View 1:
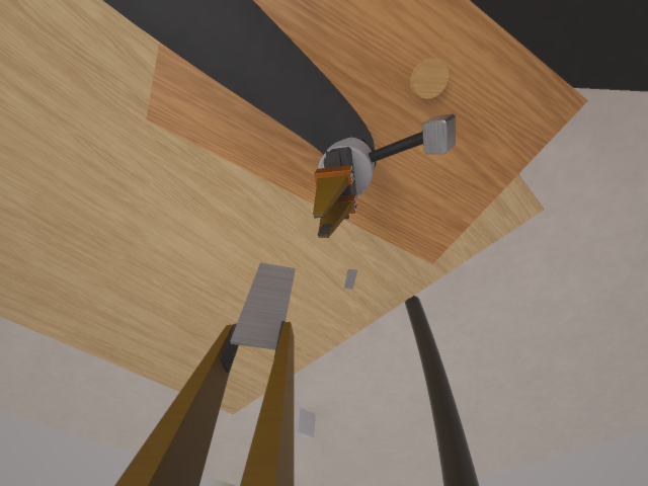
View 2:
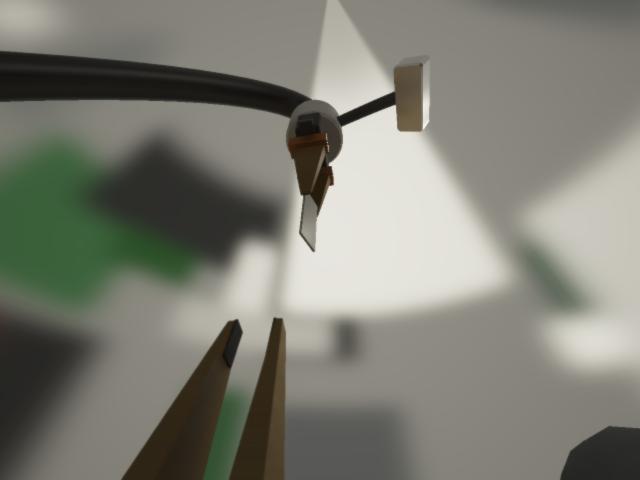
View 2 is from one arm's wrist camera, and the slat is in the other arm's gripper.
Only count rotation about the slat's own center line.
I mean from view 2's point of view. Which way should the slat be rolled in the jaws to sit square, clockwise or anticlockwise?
Clockwise
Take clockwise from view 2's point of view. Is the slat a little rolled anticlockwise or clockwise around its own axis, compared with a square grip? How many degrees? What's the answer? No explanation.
Anticlockwise, 16.0°
